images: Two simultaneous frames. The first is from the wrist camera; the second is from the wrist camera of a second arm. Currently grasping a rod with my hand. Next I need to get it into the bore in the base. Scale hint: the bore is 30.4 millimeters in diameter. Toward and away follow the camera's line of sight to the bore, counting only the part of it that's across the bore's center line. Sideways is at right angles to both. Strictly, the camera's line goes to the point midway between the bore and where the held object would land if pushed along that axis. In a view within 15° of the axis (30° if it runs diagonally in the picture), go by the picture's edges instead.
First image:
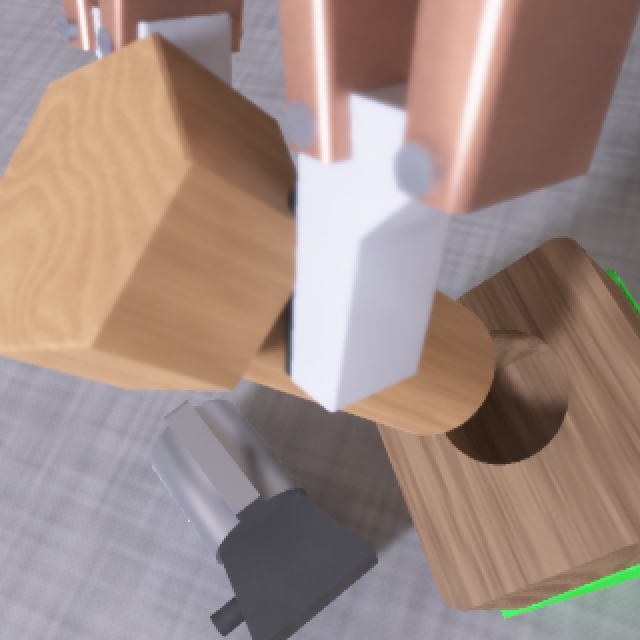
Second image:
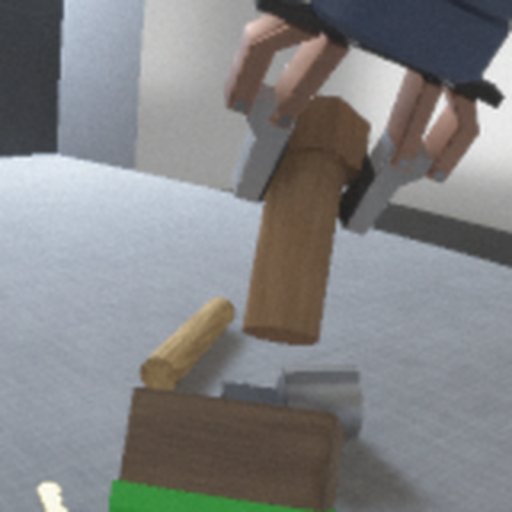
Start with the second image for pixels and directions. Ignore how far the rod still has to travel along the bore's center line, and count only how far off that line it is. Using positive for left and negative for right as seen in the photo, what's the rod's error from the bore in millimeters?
-2 mm
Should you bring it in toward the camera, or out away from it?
In toward the camera
